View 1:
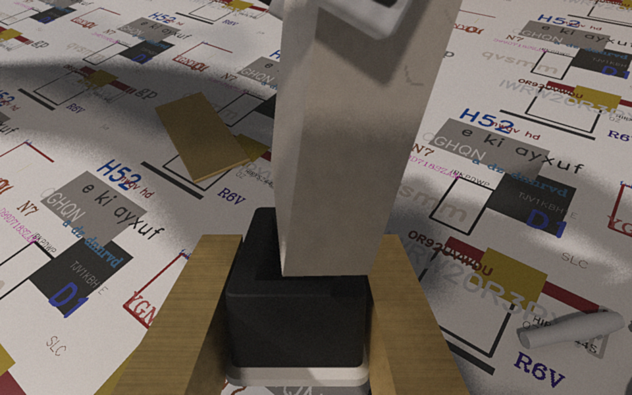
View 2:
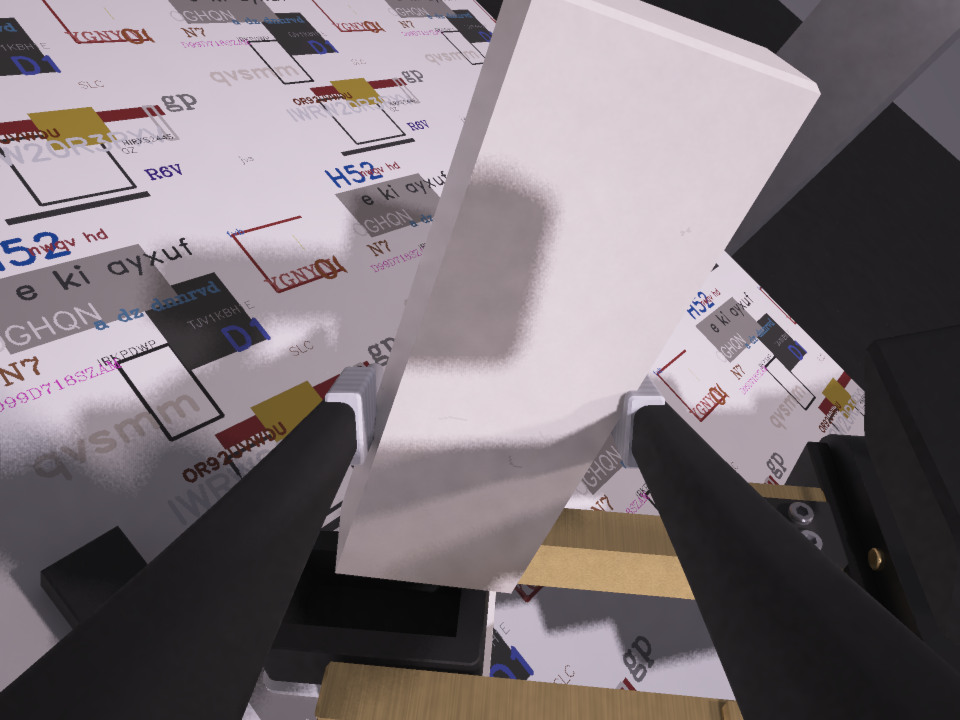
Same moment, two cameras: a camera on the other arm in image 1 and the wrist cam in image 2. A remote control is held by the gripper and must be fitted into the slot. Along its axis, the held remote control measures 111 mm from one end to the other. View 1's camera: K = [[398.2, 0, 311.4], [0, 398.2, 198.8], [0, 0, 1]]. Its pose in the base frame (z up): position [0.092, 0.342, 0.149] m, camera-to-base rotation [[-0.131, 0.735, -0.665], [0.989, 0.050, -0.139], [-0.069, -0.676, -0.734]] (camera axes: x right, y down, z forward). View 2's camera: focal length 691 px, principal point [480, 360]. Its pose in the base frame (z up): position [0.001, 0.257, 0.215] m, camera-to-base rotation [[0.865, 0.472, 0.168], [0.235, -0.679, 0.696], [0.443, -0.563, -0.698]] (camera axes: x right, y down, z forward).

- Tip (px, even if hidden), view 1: [312, 212]
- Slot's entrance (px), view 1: [299, 240]
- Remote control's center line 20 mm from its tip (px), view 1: [326, 134]
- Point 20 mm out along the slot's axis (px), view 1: [298, 166]
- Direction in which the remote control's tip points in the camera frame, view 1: [-0.13, 0.77, 0.62]
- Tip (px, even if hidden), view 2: [424, 551]
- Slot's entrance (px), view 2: [374, 590]
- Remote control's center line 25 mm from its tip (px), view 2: [459, 475]
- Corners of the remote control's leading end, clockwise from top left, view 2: [343, 512], [498, 533], [505, 591], [338, 572]
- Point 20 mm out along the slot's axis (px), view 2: [363, 543]
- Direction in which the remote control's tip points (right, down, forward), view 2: [-0.32, 0.75, 0.58]
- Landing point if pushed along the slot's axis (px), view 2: [427, 580]
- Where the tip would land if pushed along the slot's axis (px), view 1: [312, 262]
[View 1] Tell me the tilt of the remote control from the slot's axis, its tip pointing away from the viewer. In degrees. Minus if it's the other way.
+19
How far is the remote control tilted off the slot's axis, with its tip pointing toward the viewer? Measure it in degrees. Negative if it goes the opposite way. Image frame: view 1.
-19
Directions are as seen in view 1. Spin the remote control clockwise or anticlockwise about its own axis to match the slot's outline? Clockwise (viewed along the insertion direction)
Clockwise
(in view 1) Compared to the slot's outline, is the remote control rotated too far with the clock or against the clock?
against
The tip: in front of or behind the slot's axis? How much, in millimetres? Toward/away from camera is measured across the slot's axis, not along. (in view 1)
11.7 mm in front
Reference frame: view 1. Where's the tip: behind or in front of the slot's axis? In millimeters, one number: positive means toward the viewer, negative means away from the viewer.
+11.7
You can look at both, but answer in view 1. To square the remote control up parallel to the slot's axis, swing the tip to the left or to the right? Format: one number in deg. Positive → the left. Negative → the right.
-7
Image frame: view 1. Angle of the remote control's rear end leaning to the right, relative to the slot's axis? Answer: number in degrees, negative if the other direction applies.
+7
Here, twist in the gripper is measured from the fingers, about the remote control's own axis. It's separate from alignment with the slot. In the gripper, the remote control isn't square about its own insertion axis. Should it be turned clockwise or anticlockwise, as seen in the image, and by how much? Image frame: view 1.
clockwise, 6°
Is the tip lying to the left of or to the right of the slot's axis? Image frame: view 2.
Right
